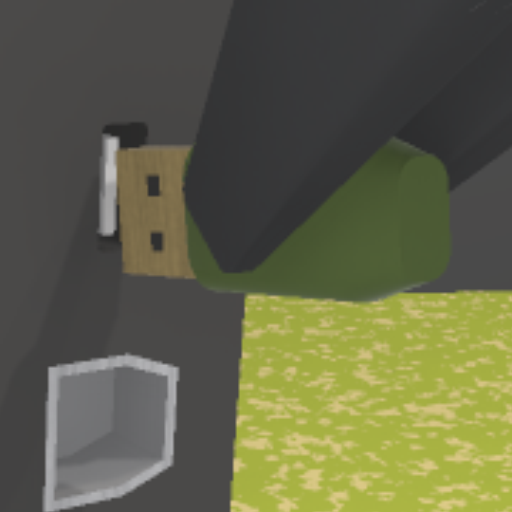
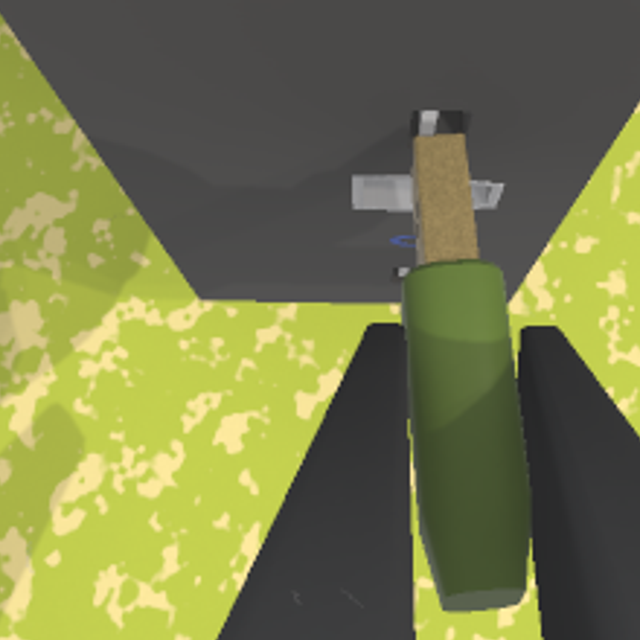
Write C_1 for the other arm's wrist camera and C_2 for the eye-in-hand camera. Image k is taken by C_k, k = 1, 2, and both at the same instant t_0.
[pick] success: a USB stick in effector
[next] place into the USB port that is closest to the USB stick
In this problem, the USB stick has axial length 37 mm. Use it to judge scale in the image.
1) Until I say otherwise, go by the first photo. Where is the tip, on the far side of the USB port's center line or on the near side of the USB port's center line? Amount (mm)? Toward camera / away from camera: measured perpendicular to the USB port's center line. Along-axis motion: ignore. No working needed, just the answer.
0.5 mm to the far side

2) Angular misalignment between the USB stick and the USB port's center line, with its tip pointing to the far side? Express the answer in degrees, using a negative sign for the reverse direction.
-1

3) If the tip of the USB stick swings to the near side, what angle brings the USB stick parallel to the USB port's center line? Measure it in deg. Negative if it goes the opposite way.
-1
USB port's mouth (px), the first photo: (122, 187)
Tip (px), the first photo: (135, 209)
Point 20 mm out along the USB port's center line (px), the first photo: (246, 233)
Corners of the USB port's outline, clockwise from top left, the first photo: (102, 124), (147, 121), (141, 248), (97, 253)
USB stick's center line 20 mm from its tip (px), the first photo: (277, 214)
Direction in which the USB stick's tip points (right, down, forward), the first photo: [-0.66, -0.11, 0.74]
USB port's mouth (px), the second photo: (438, 130)
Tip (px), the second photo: (436, 162)
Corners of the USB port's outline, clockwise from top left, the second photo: (412, 110), (472, 111), (462, 149), (407, 148)
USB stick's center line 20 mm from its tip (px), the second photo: (459, 379)
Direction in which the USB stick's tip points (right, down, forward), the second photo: [-0.08, -0.85, 0.53]
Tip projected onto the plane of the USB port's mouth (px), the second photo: (436, 135)
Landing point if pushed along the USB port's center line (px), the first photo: (121, 204)

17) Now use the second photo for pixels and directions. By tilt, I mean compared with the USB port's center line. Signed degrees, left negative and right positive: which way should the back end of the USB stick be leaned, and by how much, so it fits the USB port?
-6°

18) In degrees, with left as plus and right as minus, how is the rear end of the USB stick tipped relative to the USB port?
-6°
